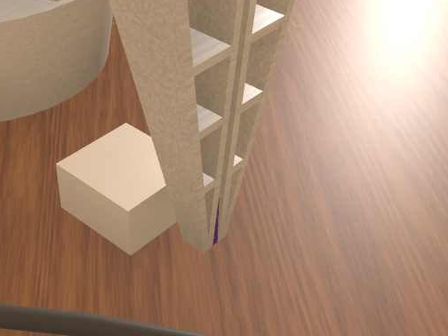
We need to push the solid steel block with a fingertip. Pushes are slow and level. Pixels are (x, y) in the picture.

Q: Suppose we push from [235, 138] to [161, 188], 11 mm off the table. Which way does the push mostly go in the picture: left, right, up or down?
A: left

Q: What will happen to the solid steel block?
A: It slides, and turns clockwise by about 25° (seen from above).
